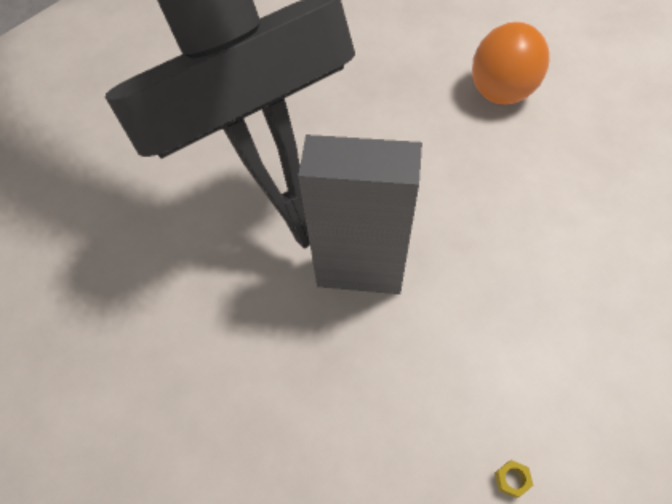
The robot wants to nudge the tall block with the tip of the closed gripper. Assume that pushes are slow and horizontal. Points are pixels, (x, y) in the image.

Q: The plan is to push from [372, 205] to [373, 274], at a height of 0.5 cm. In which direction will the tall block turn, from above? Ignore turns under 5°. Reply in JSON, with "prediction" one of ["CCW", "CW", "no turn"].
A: {"prediction": "CW"}

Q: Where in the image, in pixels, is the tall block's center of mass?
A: [360, 227]

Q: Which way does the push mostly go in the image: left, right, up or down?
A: down
